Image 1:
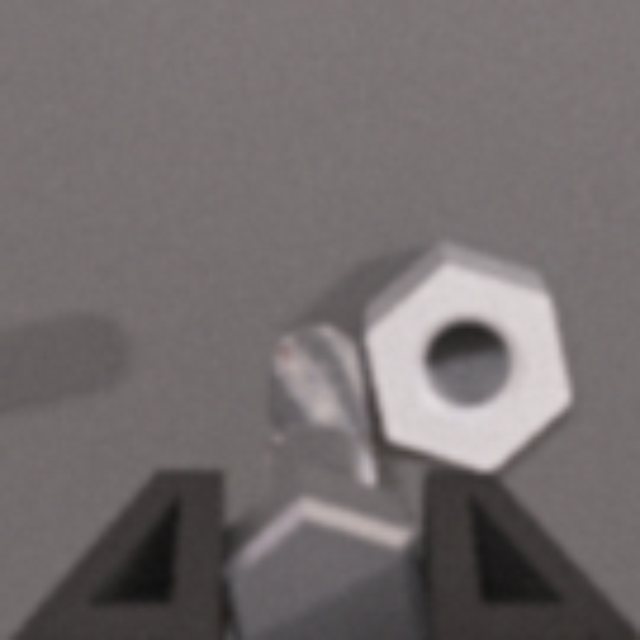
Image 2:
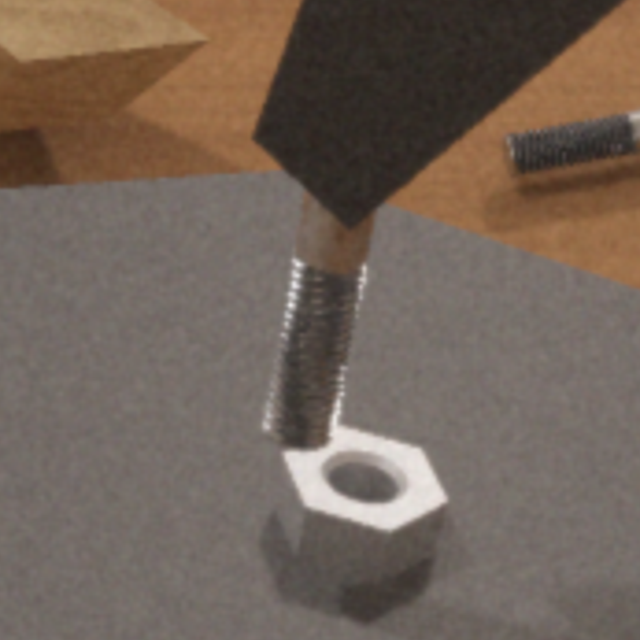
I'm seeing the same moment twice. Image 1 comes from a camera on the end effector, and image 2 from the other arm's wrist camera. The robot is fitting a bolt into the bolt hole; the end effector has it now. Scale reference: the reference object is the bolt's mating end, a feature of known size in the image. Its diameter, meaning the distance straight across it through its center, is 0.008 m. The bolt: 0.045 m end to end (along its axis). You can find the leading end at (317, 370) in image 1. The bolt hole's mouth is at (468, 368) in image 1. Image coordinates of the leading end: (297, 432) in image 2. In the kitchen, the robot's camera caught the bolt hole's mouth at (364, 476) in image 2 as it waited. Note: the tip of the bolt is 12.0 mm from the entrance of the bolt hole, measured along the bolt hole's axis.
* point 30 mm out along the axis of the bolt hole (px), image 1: (502, 501)
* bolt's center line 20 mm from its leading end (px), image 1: (320, 460)
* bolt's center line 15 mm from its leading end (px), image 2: (319, 315)
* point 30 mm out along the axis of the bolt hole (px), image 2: (410, 251)
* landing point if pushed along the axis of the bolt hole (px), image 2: (280, 522)
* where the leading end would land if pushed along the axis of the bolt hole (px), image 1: (315, 325)
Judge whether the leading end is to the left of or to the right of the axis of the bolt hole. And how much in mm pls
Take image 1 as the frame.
13.2 mm left
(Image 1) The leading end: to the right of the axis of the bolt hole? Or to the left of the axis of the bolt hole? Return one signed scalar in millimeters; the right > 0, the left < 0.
-13.2
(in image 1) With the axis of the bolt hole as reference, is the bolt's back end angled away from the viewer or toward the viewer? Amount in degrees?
0.0 degrees
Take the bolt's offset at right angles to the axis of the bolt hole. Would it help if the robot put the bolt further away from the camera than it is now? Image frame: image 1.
Yes
